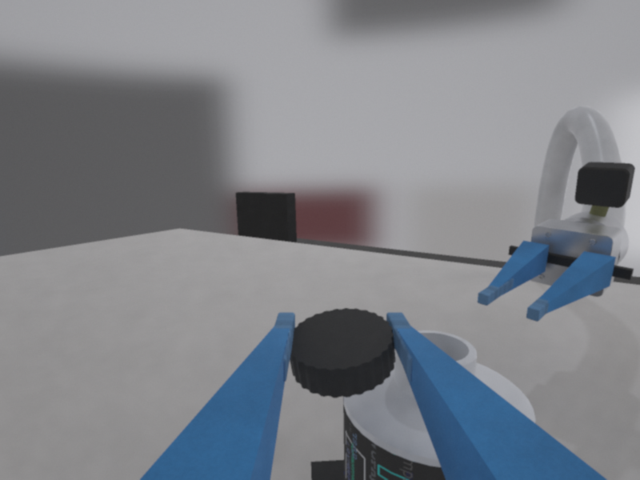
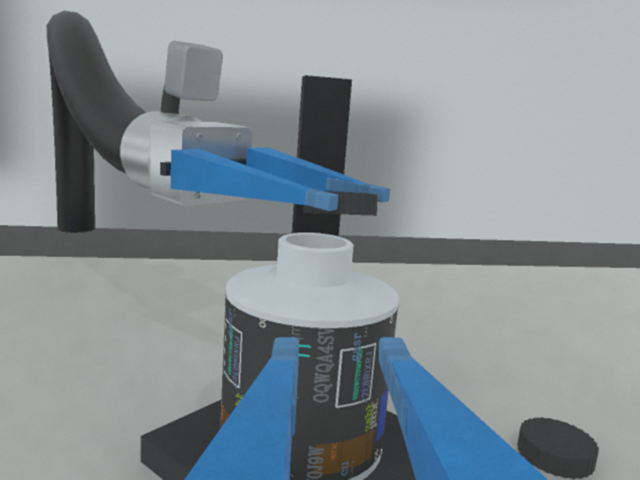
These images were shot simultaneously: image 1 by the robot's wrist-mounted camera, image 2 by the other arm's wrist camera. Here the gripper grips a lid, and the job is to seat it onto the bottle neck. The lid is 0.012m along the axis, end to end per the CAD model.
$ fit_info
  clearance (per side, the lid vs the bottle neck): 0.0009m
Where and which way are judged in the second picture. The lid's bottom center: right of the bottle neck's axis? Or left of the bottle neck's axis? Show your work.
Bottom at (340, 214), bottle neck at (316, 241)
Gap along the axis ≈ 5.7 mm
Pushed straight on, it lands at (339, 223)
Its miss has a component of 21.5 px right
Scale that way ≈ 1.88 px/mm
Offset = 21.5 / 1.88 = 11.4 mm
Final answer: right
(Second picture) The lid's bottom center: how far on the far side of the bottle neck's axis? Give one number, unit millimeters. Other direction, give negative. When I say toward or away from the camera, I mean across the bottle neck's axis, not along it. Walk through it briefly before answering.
The second picture: bottom at (340, 214), bottle neck at (316, 241)
The first picture: bottom at (342, 360), bottle neck at (434, 346)
Let g be the gap along the axis, d the offset away from the second picture's camera, and s the offset to the right in the second picture
s ≈ 11.5 mm
In the second picture it looks 16.4 mm out along the axis: 0.97 g + 0.23 d - 0.01 s = 16.4
In the first picture it looks -9.6 mm out along the axis: 0.9 g - 0.36 d + 0.23 s = -9.6
Solving: g = 5.6 mm, d = 48.1 mm
Final answer: 48.1
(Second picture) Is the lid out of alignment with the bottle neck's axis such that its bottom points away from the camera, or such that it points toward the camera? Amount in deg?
toward, 10 deg
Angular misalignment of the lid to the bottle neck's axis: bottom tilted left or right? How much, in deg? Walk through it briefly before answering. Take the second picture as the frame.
Bottom at (340, 214)
10 mm back along its center line: (340, 196)
If it were straight, that would be at (341, 197)
The difference has a component of 0.6 px left
At about 1.75 px/mm, that's 0.6 / 1.75 = 0.3 mm
Its top leans asin(0.3 / 10) = 2° that way, so its bottom points right
Final answer: right, 2 deg
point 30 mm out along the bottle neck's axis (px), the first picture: (436, 284)
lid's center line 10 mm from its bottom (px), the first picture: (340, 339)
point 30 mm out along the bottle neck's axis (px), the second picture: (320, 180)
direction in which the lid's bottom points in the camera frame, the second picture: [-0.04, 1.00, 0.04]
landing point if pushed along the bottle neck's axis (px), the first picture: (343, 373)
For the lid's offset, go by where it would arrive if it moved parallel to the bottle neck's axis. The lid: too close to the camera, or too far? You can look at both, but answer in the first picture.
Too close
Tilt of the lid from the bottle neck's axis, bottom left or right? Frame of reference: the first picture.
right
